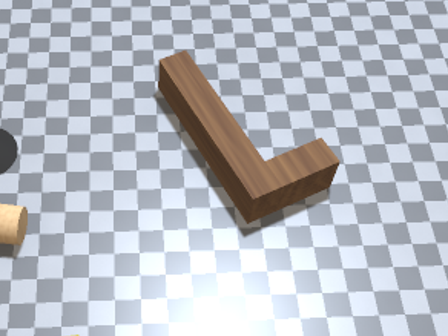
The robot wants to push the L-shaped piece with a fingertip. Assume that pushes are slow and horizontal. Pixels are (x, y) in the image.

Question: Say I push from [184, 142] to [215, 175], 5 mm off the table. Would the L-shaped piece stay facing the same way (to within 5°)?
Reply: Yes.
